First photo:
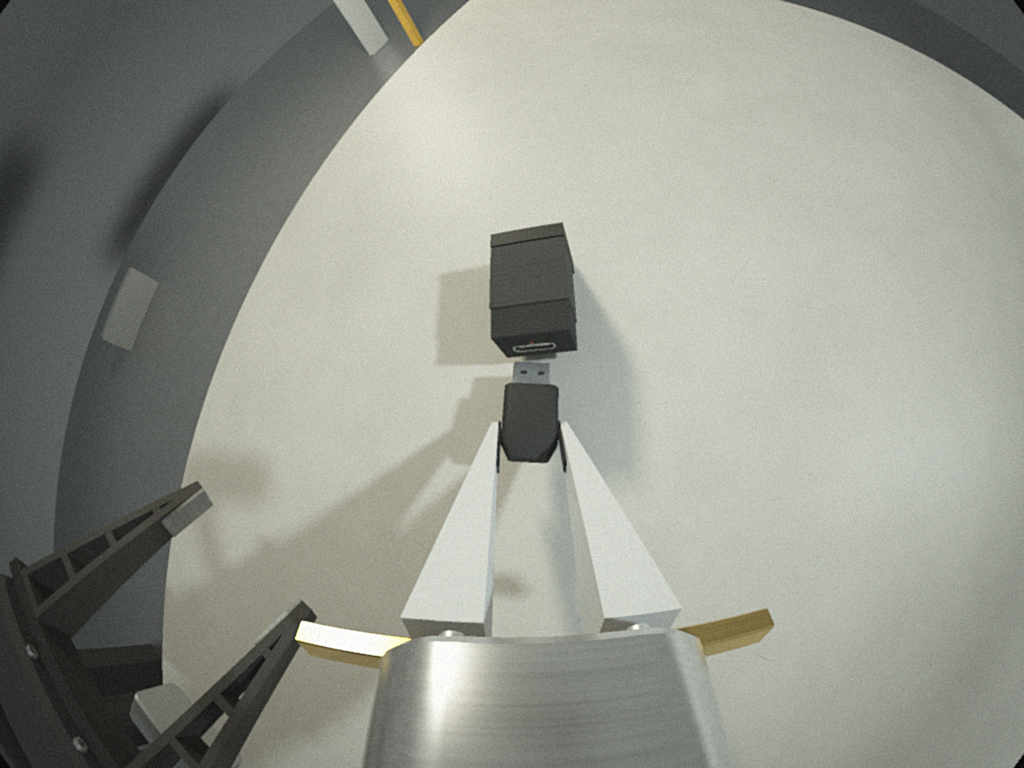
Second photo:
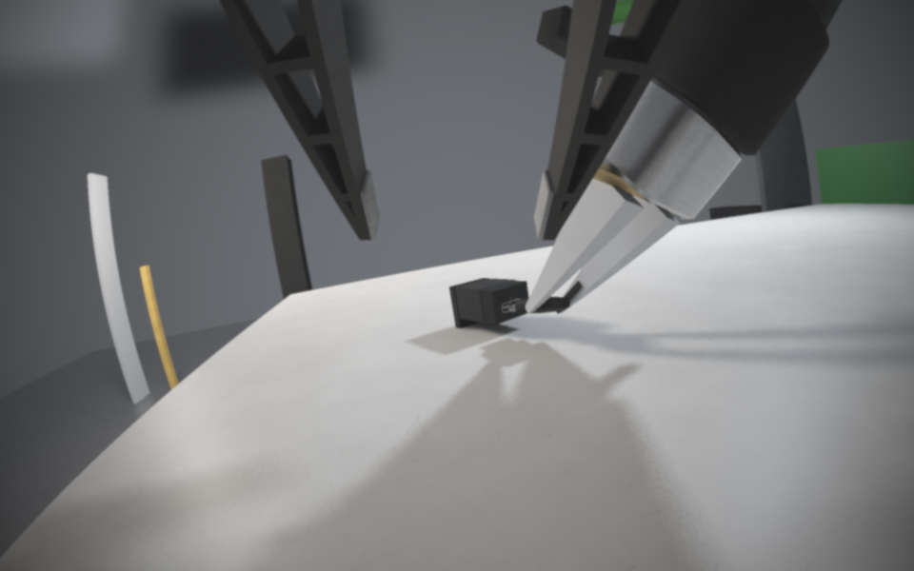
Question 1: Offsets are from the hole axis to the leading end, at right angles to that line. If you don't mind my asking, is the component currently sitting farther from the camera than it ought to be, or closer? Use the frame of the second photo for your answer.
closer
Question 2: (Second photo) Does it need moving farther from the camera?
Yes.
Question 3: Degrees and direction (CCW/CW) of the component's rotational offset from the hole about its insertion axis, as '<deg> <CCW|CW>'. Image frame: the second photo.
15.3 CW
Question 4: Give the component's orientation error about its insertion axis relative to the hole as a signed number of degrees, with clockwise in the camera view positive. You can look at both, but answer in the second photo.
15.3°
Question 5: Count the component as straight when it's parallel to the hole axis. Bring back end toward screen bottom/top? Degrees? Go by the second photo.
Toward screen bottom, 9.7°
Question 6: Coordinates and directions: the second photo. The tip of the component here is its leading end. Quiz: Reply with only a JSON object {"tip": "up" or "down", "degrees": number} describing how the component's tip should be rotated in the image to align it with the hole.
{"tip": "up", "degrees": 9.7}
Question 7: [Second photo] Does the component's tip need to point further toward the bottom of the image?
No
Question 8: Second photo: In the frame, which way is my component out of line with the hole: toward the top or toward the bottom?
bottom
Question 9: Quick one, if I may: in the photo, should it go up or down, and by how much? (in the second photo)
Up, 1.4 mm
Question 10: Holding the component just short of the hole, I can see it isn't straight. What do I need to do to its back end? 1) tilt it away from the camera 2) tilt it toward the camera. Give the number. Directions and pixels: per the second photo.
1
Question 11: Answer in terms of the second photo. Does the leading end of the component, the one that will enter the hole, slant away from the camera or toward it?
away
